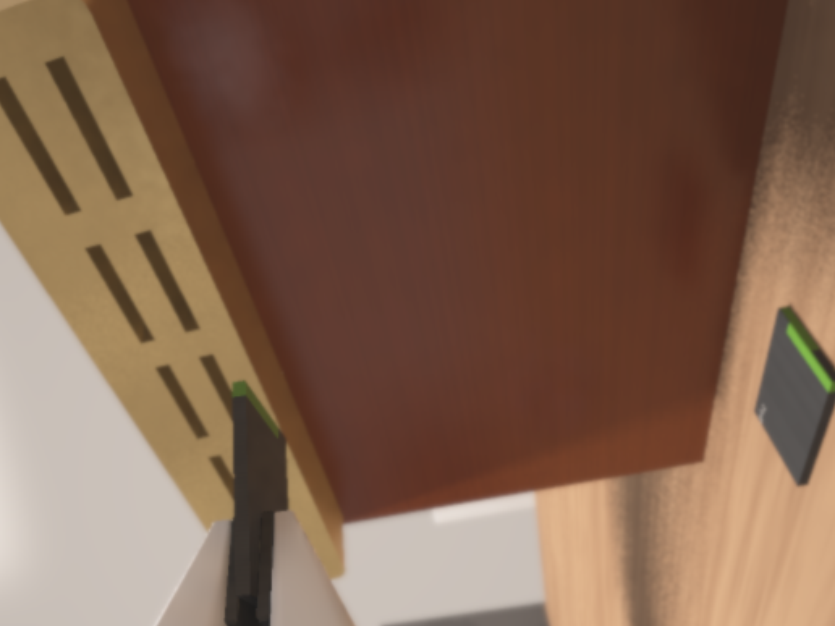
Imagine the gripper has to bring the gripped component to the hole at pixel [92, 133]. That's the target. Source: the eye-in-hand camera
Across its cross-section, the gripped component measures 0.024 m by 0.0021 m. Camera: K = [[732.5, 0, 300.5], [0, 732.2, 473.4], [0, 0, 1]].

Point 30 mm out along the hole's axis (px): [55, 225]

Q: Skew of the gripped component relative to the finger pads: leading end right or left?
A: Right

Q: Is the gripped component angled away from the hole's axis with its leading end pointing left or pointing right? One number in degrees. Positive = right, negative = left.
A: -8.5

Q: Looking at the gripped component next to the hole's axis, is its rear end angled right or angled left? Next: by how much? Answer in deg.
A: Right, 8.5°
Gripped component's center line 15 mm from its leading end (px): [264, 499]
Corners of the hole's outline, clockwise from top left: [44, 62], [63, 56], [133, 195], [116, 200]
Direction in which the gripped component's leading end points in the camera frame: [-0.05, -0.94, 0.33]
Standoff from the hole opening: 4.45 cm

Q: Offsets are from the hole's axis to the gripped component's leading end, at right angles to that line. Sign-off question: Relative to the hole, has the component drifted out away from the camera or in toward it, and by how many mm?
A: Out away from the camera, 15.0 mm

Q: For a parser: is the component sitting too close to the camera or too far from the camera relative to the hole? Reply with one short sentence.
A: It is too far from the camera.

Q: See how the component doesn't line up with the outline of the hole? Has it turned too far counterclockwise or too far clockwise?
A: clockwise

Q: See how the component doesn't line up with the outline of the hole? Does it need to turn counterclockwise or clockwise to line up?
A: counterclockwise
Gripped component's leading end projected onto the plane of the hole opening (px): [269, 256]
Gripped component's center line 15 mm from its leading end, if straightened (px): [257, 482]
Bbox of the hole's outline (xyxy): [44, 56, 133, 200]
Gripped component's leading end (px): [261, 411]

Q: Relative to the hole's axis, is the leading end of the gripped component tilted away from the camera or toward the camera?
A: Toward

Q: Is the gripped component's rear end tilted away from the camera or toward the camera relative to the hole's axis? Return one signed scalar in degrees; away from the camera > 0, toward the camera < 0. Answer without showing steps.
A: +19.8
